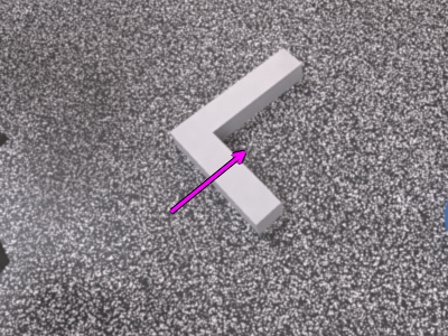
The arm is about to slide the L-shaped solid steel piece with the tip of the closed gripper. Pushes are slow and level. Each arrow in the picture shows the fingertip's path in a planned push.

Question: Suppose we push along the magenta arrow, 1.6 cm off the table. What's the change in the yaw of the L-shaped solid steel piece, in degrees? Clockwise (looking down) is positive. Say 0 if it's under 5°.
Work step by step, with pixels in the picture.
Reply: The push goes from [172, 211] to [243, 152].
In the picture, it goes mostly right.
The center of mass is at [238, 133]. Projected to the push's height, it's at [237, 129].
The push's line passes below the center of mass.
Pushing right, below the center of mass, turns it counterclockwise.
Answer: -15
